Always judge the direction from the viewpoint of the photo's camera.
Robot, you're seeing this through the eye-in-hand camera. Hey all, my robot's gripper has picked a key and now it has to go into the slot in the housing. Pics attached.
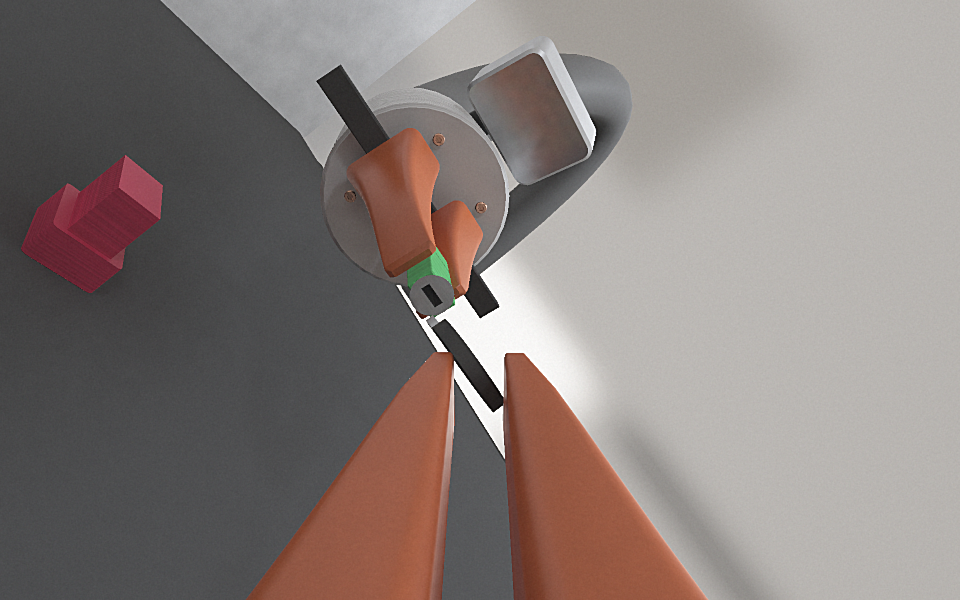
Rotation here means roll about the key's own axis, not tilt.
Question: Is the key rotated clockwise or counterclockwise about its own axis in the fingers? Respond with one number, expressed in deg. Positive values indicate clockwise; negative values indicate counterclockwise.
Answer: -33
